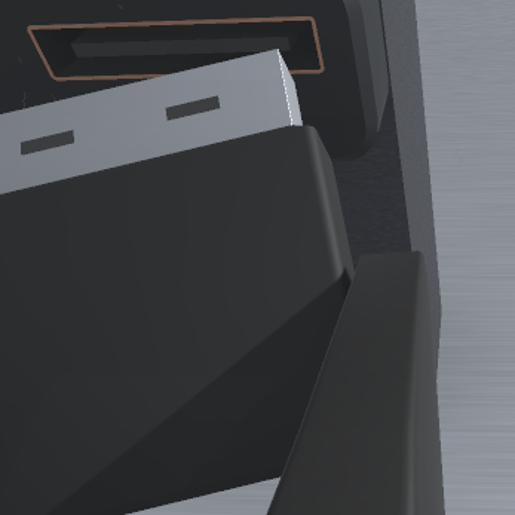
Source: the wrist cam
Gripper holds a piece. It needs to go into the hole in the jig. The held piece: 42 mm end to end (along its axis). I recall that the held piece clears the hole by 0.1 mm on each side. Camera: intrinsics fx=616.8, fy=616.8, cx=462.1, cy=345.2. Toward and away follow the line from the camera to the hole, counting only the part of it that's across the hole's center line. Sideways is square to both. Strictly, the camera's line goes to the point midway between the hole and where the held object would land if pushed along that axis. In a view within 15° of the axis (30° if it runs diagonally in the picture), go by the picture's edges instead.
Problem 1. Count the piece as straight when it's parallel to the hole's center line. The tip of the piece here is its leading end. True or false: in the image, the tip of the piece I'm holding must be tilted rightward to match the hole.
True

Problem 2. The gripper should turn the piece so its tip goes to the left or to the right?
So the tip goes to the right.

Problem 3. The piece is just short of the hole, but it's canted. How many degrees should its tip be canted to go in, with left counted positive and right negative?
-32°

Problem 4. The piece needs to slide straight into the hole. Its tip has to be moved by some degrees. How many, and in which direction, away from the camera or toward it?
7 degrees, away from the camera.

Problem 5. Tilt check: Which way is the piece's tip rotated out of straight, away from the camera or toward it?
The tip is rotated 7° toward the camera.

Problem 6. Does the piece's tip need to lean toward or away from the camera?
It needs to lean away from the camera.

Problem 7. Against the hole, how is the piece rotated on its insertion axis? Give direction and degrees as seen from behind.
Anticlockwise 4°
